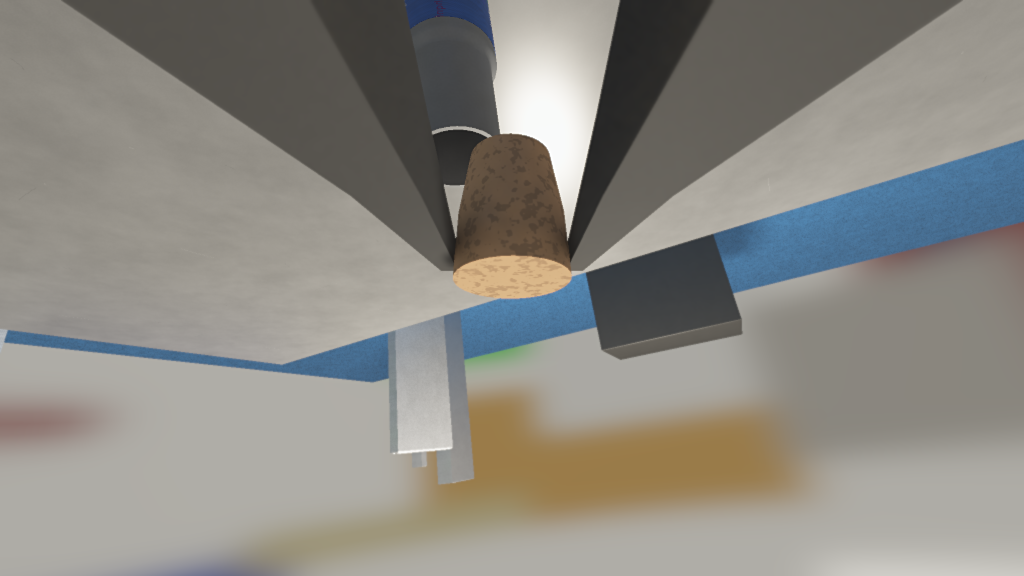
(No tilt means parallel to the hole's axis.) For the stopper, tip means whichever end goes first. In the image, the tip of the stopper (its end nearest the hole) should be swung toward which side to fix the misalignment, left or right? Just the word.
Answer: left

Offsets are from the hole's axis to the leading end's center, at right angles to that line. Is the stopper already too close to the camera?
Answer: Yes

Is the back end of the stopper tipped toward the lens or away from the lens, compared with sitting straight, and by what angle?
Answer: Away from the lens, 2°

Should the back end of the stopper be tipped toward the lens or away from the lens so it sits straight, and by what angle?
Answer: Toward the lens, 2°

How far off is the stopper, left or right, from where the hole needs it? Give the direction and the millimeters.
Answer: 16.3 mm right

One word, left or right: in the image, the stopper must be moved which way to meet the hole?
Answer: left
